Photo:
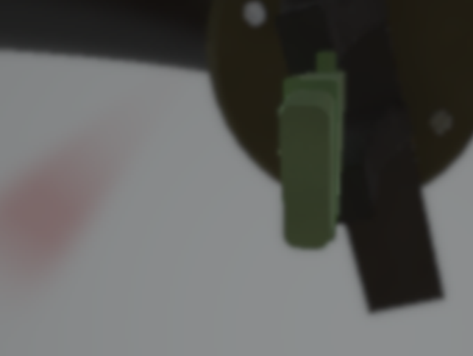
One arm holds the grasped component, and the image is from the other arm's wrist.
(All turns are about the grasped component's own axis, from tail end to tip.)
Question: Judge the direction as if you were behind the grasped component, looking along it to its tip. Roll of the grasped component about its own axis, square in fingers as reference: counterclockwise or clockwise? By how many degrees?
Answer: 16 degrees counterclockwise
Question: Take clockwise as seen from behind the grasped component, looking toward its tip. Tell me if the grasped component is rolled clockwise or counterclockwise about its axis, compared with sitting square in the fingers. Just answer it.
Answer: counterclockwise
